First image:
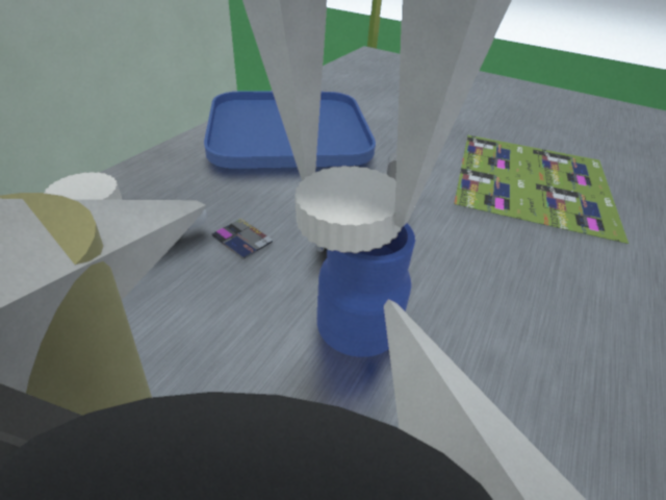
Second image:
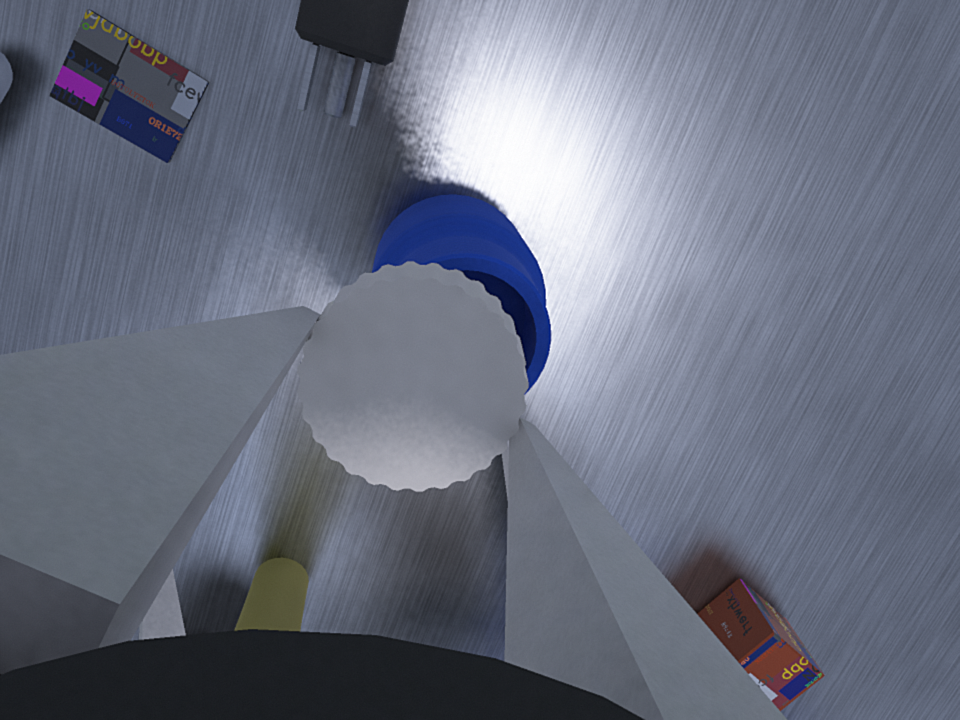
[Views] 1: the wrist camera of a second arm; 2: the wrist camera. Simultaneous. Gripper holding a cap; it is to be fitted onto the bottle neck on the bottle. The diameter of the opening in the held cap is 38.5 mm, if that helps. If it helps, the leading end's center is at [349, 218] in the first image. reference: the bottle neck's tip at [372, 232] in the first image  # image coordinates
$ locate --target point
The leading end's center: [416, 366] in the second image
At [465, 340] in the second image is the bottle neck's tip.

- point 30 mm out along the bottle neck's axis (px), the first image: [381, 171]
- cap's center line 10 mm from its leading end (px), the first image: [349, 198]
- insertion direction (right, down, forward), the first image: [-0.06, 0.75, 0.66]
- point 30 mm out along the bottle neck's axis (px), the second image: [475, 394]
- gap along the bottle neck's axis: 7.4 mm
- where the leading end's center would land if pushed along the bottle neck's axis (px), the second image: [416, 354]
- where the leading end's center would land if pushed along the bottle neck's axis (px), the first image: [347, 232]
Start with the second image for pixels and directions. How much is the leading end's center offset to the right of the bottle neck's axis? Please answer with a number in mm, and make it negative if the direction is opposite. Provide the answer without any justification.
-10.6
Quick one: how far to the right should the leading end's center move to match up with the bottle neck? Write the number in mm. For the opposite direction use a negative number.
10.6
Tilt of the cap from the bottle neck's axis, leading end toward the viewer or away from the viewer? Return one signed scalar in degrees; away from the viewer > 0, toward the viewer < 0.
1
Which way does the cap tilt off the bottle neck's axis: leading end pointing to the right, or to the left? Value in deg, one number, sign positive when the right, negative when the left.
3
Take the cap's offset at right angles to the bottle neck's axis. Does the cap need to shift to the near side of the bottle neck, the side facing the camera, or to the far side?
near
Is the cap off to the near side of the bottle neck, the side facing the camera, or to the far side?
far
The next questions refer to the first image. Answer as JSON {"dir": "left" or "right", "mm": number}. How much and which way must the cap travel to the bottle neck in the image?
{"dir": "right", "mm": 10.6}
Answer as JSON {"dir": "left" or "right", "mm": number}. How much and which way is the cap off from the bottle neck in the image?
{"dir": "left", "mm": 10.6}
